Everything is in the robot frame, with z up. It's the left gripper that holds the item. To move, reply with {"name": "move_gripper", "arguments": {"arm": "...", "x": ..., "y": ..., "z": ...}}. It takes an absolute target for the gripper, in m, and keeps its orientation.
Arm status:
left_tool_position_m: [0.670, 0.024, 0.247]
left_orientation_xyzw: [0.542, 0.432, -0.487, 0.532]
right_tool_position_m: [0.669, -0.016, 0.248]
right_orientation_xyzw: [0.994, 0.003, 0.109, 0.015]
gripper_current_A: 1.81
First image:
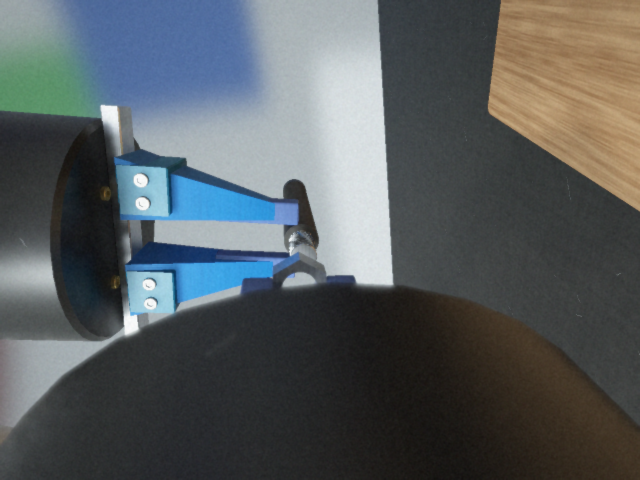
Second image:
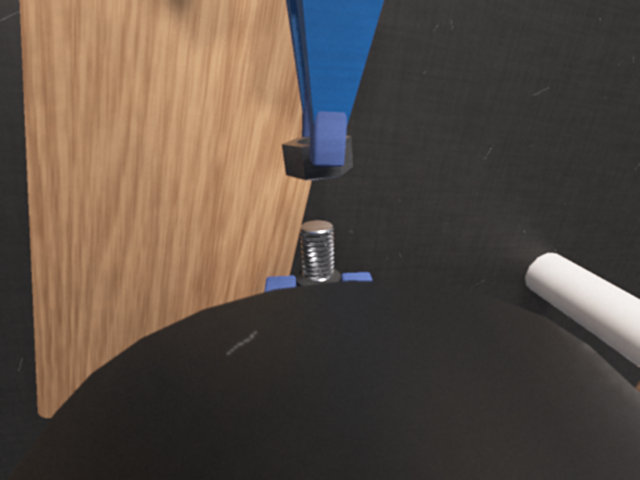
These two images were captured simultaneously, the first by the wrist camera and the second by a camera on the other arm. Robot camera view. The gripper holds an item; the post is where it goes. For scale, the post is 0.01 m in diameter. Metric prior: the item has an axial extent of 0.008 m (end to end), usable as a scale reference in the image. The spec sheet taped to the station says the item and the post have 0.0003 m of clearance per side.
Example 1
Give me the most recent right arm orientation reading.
[0.994, 0.003, 0.109, 0.015]
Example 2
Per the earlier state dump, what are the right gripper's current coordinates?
[0.669, -0.016, 0.248]
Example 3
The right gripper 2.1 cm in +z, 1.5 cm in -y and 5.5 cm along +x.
{"name": "move_gripper", "arguments": {"arm": "right", "x": 0.724, "y": -0.031, "z": 0.269}}
